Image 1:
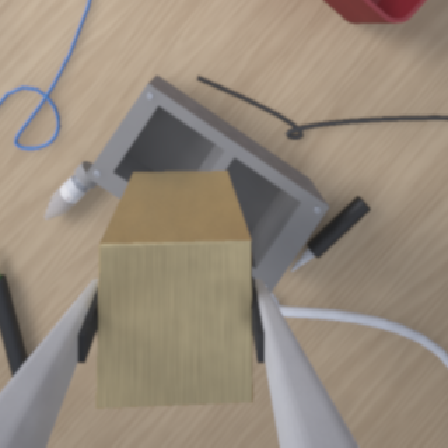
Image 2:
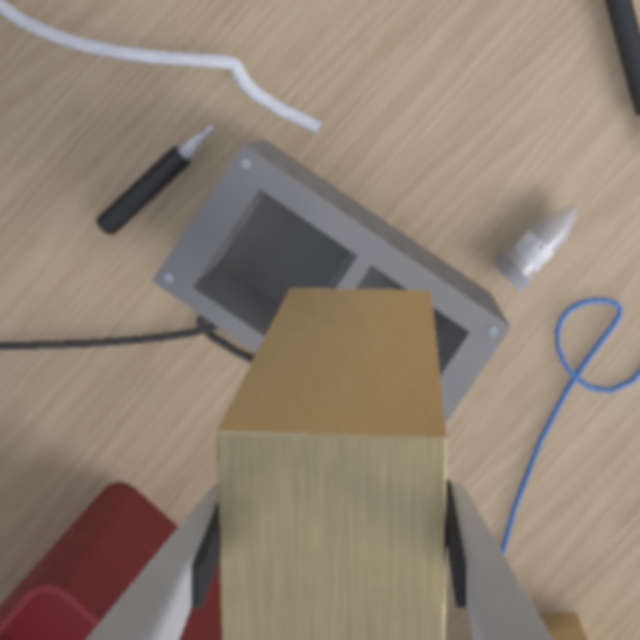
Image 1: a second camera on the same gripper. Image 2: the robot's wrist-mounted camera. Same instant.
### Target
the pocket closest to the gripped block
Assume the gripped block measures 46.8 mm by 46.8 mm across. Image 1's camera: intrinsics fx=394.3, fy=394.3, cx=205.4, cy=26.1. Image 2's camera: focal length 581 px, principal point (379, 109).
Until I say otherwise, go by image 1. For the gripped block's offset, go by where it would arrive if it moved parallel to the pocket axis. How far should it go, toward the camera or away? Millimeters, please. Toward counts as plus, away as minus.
+12.5 mm
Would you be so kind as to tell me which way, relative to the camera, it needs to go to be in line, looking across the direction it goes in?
Toward the camera
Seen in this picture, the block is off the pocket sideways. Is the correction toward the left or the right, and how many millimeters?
Toward the left, 12.1 mm
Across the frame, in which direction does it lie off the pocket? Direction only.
right
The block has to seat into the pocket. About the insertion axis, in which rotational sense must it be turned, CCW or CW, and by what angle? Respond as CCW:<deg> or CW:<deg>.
CW:34
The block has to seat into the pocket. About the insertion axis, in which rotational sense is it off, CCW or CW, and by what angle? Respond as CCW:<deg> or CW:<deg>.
CCW:34
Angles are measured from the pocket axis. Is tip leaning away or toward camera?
away
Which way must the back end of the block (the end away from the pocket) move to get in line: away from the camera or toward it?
Away from the camera
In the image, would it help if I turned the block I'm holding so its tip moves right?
Yes
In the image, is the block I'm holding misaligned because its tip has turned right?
No
